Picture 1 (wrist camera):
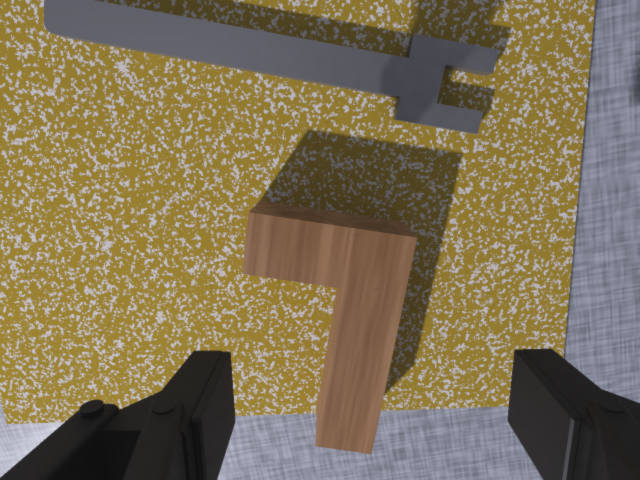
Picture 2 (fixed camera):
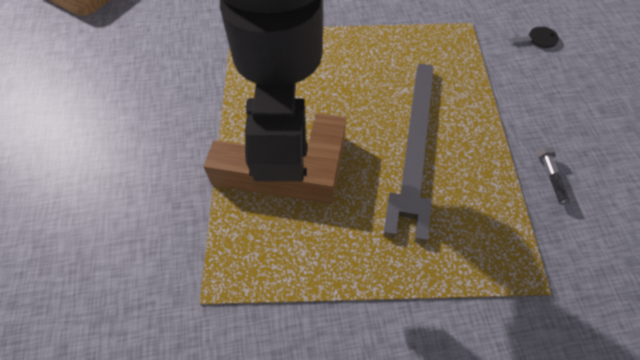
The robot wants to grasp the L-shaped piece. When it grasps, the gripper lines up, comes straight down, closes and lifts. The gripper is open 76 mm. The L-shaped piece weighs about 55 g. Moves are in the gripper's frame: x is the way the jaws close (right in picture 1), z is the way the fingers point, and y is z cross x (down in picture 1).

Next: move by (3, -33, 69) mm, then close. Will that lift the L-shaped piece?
No.

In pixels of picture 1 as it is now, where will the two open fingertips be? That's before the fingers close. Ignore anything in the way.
(271, 220) and (457, 218)

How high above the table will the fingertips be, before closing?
11 mm

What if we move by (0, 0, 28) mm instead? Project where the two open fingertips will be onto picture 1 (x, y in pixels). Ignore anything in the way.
(250, 339) and (476, 338)

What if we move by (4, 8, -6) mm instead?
(247, 426) and (533, 425)
